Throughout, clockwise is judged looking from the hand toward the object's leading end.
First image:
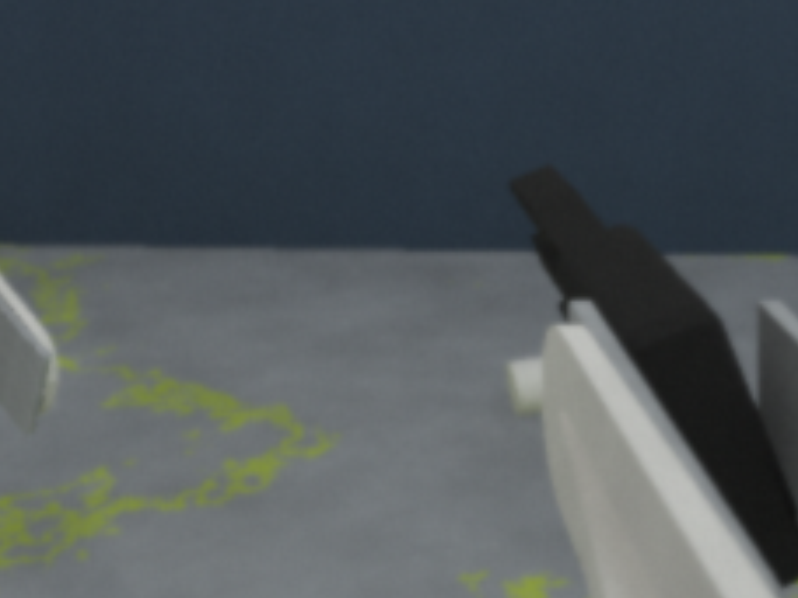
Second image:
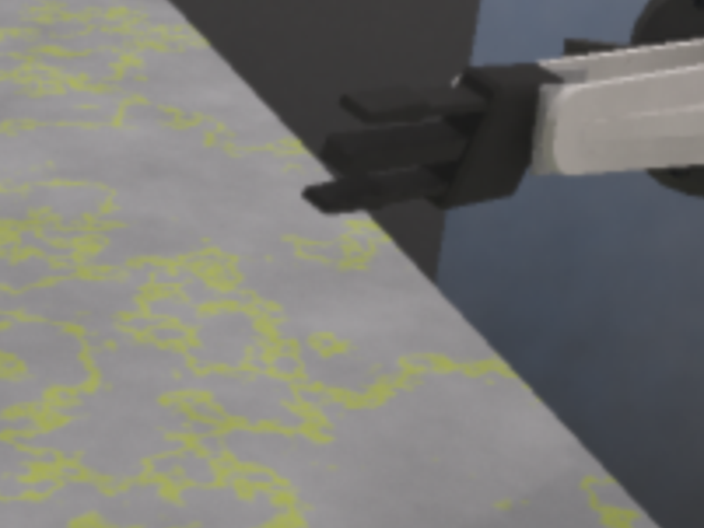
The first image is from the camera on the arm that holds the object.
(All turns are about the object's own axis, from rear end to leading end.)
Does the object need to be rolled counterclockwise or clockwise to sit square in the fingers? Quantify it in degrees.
22° clockwise

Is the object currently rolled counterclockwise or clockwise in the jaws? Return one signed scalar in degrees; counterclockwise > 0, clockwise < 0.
22
